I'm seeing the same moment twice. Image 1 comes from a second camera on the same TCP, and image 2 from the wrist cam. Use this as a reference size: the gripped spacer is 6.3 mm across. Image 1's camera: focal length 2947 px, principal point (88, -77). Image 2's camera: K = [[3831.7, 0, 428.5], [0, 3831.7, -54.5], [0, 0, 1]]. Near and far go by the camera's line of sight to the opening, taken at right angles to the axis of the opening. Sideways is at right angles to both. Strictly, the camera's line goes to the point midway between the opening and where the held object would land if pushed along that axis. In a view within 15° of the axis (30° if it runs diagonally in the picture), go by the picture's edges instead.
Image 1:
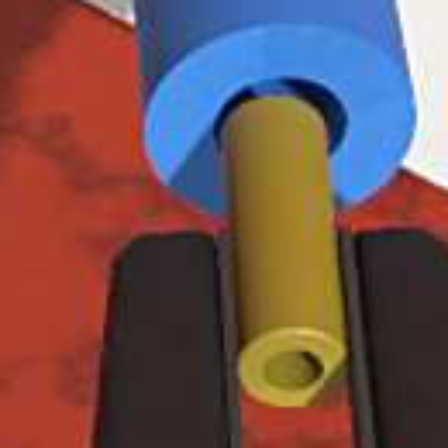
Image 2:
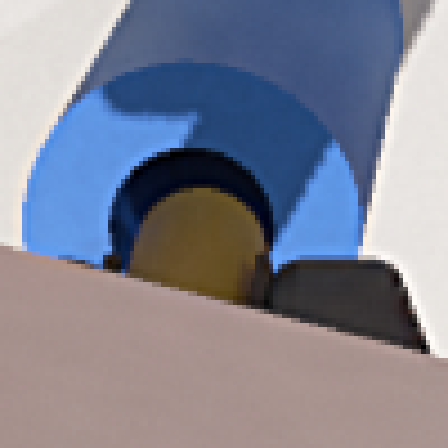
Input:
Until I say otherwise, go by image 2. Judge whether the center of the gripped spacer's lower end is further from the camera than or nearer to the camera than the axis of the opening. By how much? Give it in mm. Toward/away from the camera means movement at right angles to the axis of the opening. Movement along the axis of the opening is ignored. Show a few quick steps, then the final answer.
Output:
Image 2: tip at (201, 251), opening at (191, 228)
Image 1: tip at (273, 135), opening at (280, 127)
Let g be the gap along the axis, d the offset away from image 2's camera, and s the offset to the right in image 2
s ≈ 0.8 mm
In image 2 it looks 0.9 mm out along the axis: 0.26 g + 0.97 d - 0.01 s = 0.9
In image 1 it looks 0.4 mm out along the axis: 0.69 g - 0.64 d - 0.34 s = 0.4
Solving: g = 1.5 mm, d = 0.5 mm
So: 0.5 mm further
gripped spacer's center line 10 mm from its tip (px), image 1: (283, 254)
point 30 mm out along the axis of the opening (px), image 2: (121, 407)
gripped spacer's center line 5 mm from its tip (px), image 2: (194, 279)
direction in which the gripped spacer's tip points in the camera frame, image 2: [0.00, -0.18, 0.98]
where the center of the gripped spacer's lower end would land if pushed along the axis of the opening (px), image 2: (203, 244)
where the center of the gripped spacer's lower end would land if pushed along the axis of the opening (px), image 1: (271, 117)
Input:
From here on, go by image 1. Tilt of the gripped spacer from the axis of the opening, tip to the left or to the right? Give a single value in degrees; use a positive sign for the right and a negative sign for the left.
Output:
+2
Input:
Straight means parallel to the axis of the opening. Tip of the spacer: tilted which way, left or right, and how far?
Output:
2° to the right
